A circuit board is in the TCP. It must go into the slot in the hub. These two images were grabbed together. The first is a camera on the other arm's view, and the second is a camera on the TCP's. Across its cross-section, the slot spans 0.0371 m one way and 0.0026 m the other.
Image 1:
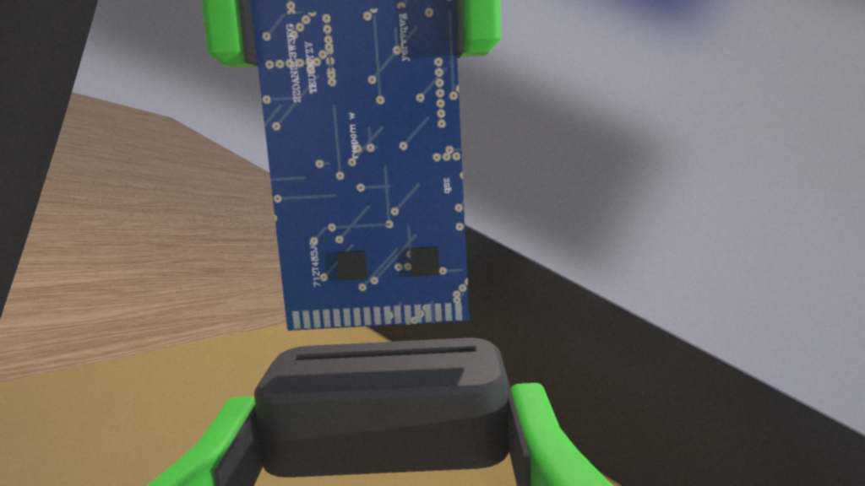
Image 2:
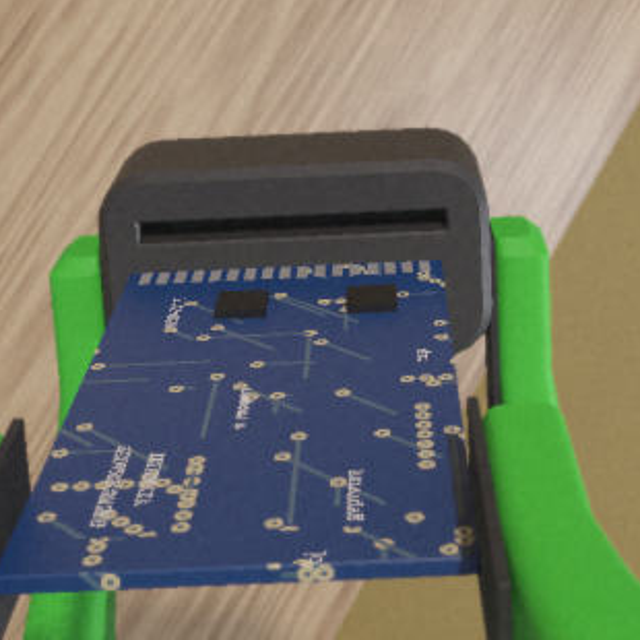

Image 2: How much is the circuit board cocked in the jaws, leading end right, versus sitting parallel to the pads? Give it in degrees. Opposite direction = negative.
0
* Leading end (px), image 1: [378, 324]
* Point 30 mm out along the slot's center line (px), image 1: [374, 209]
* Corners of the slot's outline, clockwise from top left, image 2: [138, 224], [446, 210], [447, 230], [140, 245]
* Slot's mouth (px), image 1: [384, 353]
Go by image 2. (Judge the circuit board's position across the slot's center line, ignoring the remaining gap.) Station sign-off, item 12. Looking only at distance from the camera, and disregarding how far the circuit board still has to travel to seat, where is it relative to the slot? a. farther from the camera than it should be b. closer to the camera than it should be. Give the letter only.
a
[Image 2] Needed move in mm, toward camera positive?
3.1 mm
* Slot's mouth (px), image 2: [292, 227]
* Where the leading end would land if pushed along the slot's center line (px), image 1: [380, 358]
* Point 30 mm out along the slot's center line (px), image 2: [278, 323]
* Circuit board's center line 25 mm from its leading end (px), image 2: [272, 360]
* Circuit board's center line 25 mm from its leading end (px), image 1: [368, 200]
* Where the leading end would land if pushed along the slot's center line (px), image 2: [289, 251]
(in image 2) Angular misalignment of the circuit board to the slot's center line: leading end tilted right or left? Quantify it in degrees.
0°
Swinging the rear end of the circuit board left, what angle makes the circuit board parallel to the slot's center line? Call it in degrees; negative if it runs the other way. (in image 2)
0
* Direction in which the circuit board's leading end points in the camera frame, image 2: [0.00, -0.20, 0.98]
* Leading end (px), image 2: [286, 272]
